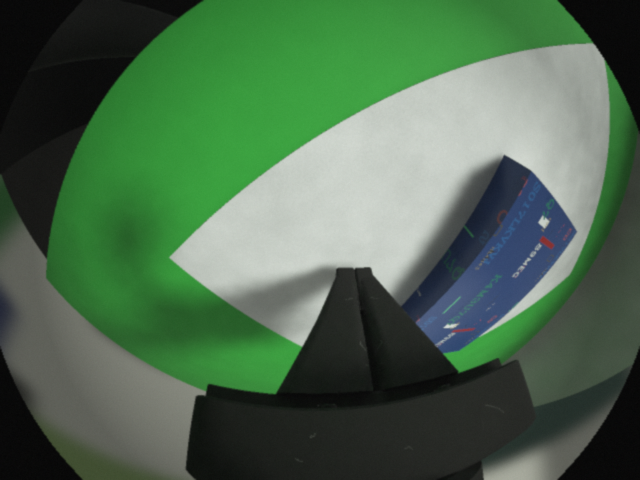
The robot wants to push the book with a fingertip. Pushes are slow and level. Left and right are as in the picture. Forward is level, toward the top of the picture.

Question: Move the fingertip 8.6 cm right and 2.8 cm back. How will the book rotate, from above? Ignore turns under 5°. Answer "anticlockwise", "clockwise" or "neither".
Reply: neither

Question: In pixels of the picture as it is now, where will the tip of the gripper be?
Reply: (461, 291)

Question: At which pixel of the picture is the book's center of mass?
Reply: (481, 295)

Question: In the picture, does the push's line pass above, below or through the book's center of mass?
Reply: Through it

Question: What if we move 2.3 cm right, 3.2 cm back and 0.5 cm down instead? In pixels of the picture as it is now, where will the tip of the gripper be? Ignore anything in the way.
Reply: (380, 298)

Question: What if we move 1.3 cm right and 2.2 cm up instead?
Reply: (387, 306)
